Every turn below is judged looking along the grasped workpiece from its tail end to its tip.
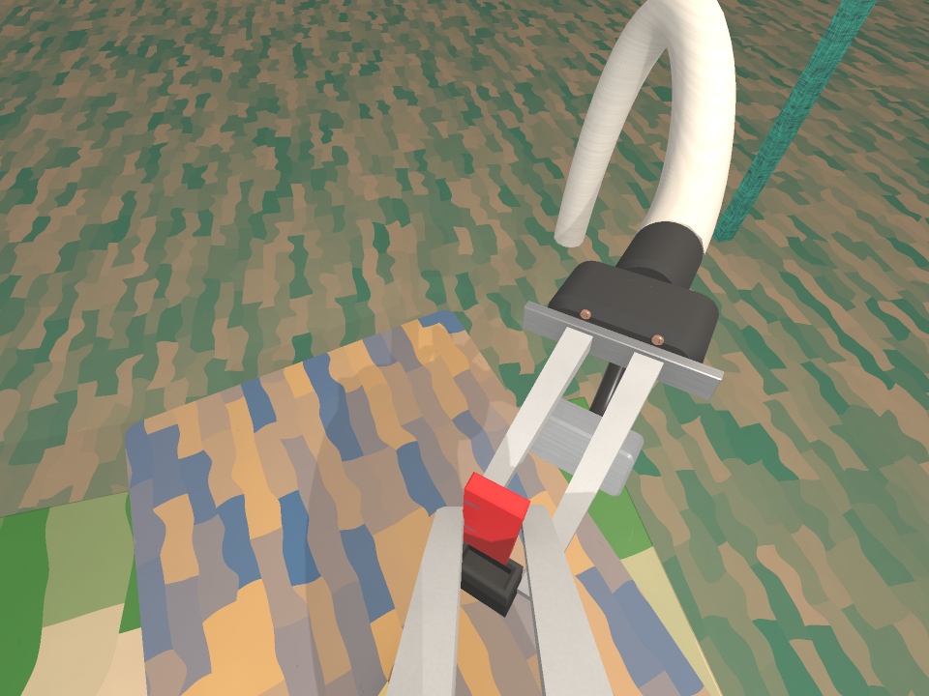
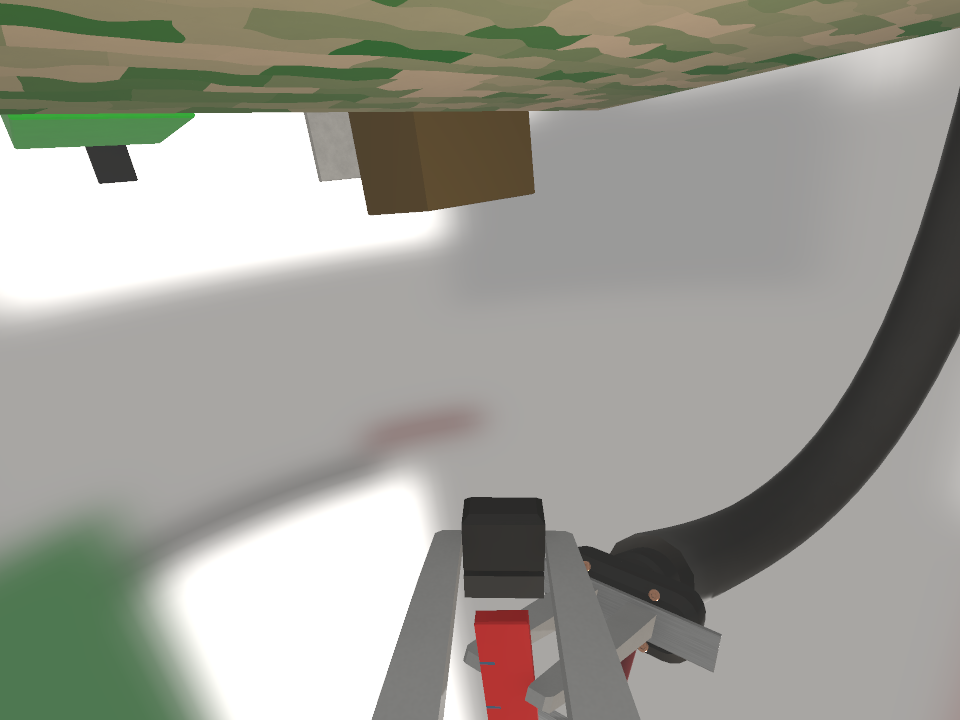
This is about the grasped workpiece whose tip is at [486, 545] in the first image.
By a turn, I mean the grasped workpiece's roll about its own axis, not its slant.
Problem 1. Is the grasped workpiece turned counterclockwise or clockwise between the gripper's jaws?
clockwise
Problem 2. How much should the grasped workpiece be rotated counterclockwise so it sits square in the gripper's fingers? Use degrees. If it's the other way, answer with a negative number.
+28
